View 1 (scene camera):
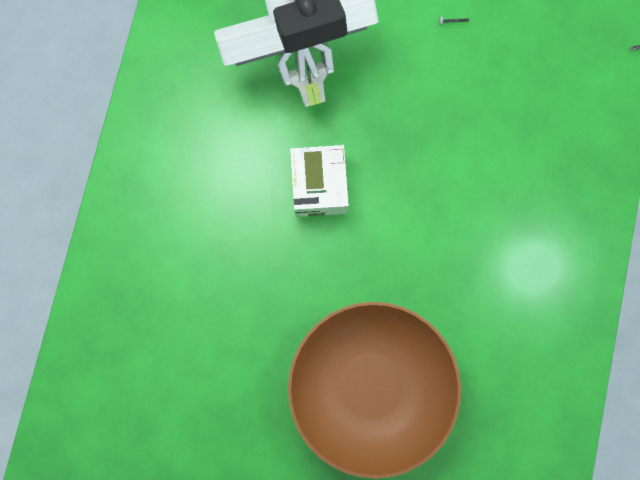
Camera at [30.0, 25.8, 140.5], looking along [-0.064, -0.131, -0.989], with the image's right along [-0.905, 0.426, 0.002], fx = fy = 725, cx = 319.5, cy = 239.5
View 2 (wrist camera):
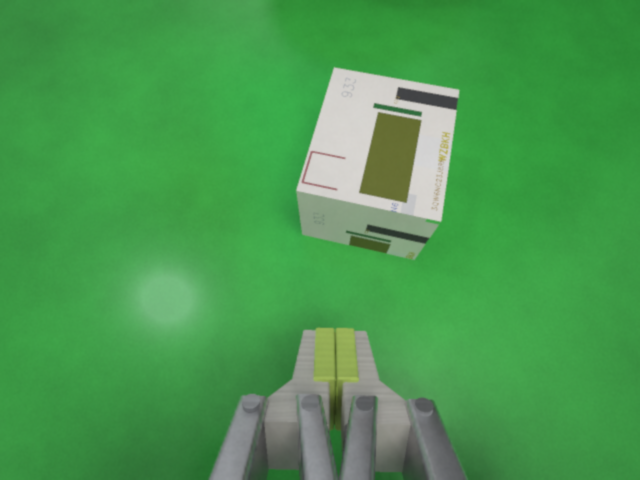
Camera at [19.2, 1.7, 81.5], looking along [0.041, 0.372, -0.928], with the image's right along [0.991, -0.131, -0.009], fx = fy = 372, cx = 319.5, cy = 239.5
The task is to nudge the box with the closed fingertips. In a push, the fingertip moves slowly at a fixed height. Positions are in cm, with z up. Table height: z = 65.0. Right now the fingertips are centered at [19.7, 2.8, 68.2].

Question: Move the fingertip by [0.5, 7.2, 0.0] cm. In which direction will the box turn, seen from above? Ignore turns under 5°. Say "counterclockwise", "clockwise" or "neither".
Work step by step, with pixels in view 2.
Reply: The push goes from [334, 352] to [321, 173].
In view 2, it goes mostly up.
The center of mass is at [375, 167]. Projected to the push's height, it's at [378, 153].
The push's line passes left of the center of mass.
Pushing up, left of the center of mass, turns it clockwise.
Answer: clockwise

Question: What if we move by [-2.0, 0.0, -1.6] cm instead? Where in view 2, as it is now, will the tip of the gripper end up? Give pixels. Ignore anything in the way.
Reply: [282, 363]

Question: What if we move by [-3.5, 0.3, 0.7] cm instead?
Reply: [225, 355]
